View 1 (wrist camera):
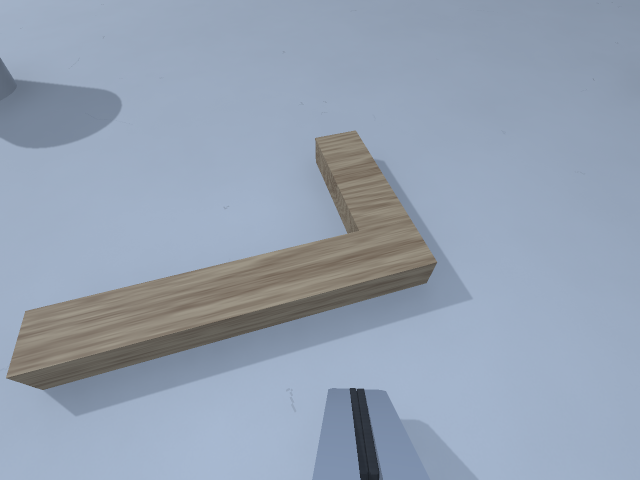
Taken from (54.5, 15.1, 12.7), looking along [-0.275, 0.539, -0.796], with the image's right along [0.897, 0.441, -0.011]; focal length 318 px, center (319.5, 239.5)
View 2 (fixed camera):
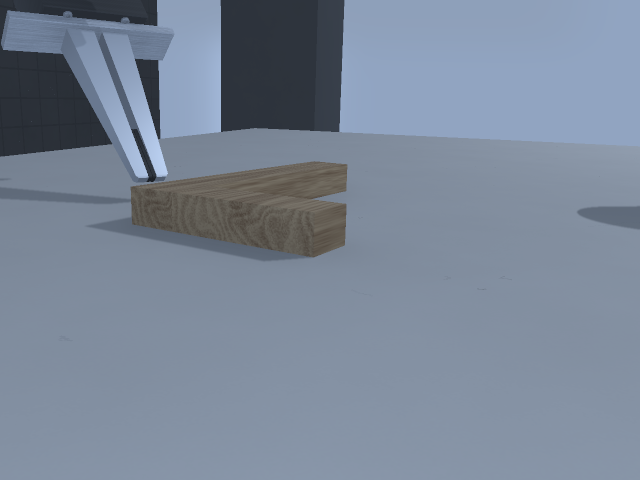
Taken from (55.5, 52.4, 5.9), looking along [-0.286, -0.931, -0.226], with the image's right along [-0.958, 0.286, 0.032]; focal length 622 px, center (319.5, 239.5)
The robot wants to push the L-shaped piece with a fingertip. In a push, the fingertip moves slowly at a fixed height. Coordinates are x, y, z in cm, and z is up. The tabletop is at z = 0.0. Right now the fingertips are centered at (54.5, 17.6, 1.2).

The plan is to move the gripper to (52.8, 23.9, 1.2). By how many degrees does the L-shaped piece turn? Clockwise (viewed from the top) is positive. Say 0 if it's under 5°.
-14
